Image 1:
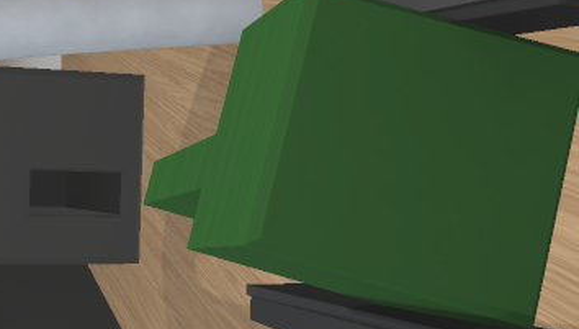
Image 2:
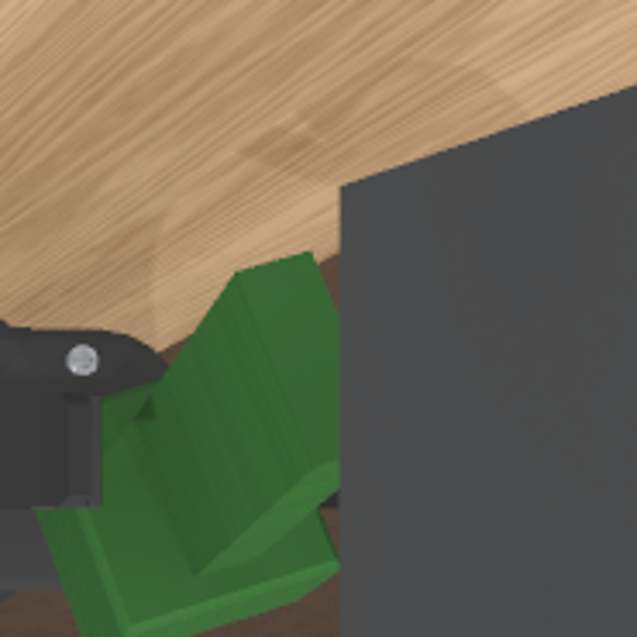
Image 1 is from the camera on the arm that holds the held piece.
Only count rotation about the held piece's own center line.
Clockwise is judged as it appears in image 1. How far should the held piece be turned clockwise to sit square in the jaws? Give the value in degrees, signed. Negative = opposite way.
-15

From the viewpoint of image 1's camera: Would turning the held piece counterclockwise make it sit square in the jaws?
Yes

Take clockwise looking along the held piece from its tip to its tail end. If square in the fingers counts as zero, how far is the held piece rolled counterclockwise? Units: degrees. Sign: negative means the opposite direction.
15
